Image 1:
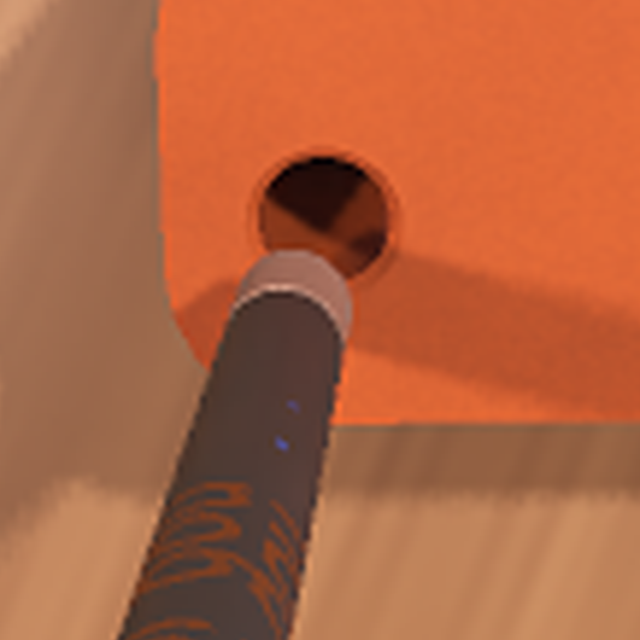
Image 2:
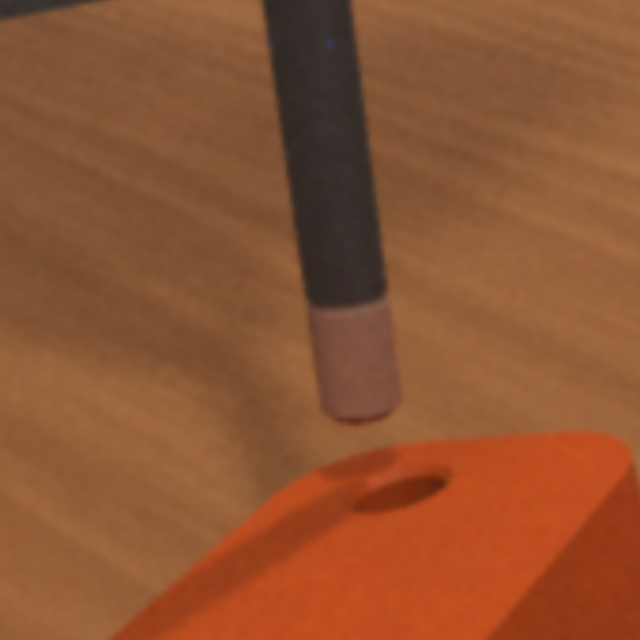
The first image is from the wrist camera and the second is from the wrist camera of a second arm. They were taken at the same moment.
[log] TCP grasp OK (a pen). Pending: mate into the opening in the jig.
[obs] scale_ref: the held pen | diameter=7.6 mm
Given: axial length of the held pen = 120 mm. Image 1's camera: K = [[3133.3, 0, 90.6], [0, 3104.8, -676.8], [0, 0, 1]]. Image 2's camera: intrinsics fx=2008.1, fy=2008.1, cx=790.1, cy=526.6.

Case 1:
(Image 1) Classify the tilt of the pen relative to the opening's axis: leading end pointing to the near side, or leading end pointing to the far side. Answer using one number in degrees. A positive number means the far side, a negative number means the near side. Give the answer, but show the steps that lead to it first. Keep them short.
If it were straight, the pen would be seen about 22° from end-on
It's seen about 14° from end-on
Its back end leans 22 - 14 = 8° to the near side, so its leading end points to the far side
Final answer: 8
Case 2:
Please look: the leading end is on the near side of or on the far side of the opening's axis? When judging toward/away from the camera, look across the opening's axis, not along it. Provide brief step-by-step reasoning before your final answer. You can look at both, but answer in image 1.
Image 1: leading end at (294,304), opening at (324,225)
Image 2: leading end at (362,413), opening at (398,488)
Let g be the gap along the axis, d the offset away from image 1's camera, and s the offset to the right in image 1
s ≈ -2.0 mm
In image 1 it looks 5.0 mm out along the axis: 0.36 g + 0.93 d + 0.01 s = 5.0
In image 2 it looks 7.7 mm out along the axis: 0.94 g + 0.2 d - 0.29 s = 7.7
Solving: g = 7.0 mm, d = 2.7 mm
Final answer: Far side
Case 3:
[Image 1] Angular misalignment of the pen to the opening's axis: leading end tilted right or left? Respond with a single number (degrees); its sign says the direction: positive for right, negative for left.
4
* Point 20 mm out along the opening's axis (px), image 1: (327,345)
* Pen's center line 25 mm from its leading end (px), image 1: (266,409)
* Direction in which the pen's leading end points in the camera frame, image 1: [0.13, 0.07, 0.99]
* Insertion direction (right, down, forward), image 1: [0.06, -0.08, 0.99]
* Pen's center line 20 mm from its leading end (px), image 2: (334,207)
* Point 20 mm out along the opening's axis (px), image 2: (335,290)
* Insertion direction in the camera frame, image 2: [0.20, 0.89, 0.42]
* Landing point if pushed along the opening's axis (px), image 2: (383,480)
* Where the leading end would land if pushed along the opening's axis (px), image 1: (294,263)
